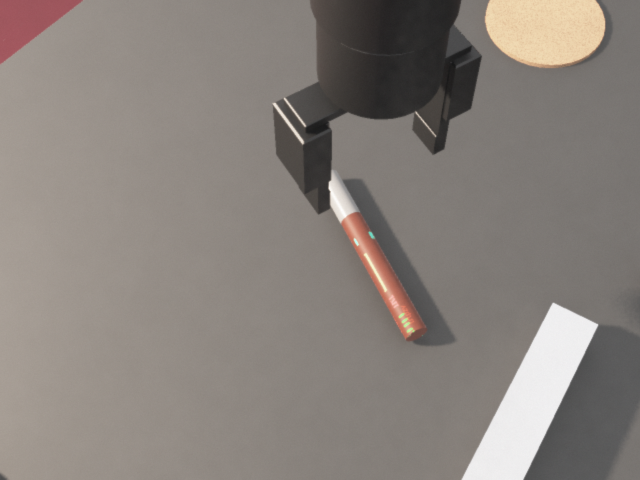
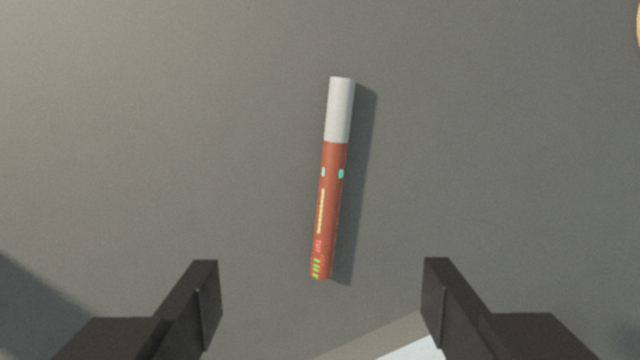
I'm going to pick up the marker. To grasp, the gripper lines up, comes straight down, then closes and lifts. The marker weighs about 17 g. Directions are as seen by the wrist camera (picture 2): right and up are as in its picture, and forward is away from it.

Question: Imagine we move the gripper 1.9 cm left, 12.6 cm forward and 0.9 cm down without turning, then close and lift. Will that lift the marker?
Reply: Yes
